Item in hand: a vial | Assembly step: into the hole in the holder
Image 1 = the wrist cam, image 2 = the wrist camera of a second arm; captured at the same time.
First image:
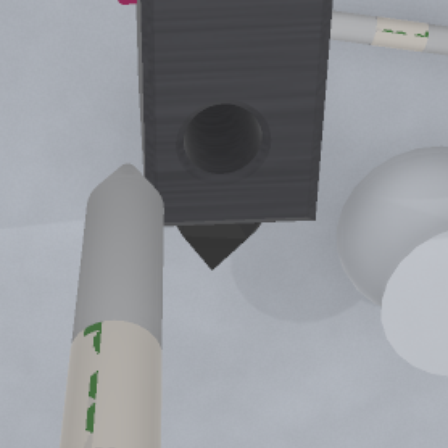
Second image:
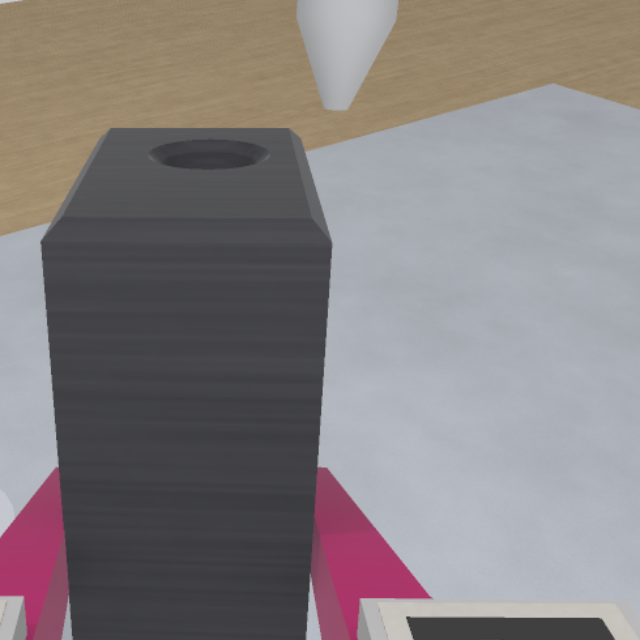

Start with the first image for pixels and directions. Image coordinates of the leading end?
(127, 171)
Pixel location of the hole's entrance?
(223, 143)
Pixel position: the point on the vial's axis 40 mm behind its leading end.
(111, 427)
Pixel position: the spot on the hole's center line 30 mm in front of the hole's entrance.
(251, 297)
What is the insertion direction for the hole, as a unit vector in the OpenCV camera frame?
[0.02, -0.59, 0.80]
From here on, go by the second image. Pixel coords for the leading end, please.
(335, 108)
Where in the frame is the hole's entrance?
(208, 153)
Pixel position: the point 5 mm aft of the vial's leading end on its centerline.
(342, 48)
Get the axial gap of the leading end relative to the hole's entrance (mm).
3.7 mm
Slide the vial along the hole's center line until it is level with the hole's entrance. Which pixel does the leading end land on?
(333, 150)
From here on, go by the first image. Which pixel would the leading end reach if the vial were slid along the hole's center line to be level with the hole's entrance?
(127, 155)
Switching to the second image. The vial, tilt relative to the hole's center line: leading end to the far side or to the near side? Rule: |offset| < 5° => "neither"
neither
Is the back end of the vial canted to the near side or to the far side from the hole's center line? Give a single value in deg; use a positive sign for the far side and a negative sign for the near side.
3
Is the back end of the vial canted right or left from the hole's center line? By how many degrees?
right, 3°
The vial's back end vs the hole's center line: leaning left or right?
right
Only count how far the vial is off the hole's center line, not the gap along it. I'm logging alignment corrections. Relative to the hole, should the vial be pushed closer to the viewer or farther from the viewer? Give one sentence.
It should be pushed closer to the viewer.
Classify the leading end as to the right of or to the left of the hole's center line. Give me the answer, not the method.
right
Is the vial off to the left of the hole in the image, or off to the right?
It's off to the right.
